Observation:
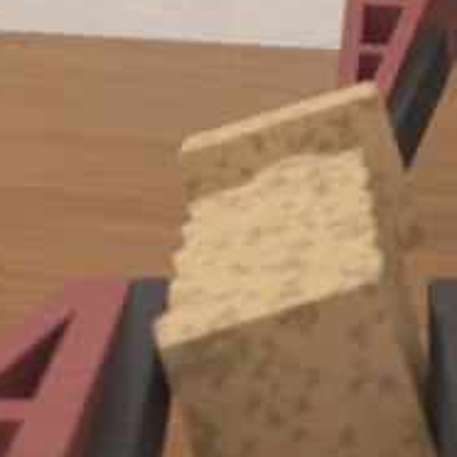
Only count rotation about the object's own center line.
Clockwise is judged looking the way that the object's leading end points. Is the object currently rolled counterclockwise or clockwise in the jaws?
counterclockwise
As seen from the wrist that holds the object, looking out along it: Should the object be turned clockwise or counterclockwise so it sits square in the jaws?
clockwise
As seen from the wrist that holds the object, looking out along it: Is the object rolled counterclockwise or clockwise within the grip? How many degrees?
counterclockwise, 18°
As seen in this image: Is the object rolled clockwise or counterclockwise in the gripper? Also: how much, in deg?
counterclockwise, 18°
